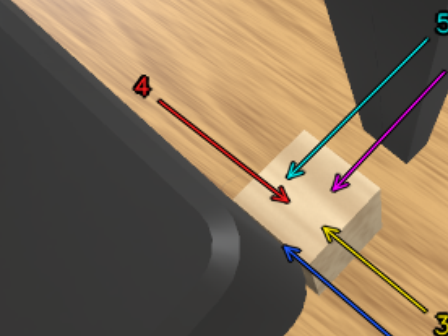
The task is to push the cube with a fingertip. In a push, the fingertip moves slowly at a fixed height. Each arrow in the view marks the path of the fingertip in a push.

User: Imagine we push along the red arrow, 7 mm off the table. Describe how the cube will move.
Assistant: It slides along with almost no turn.
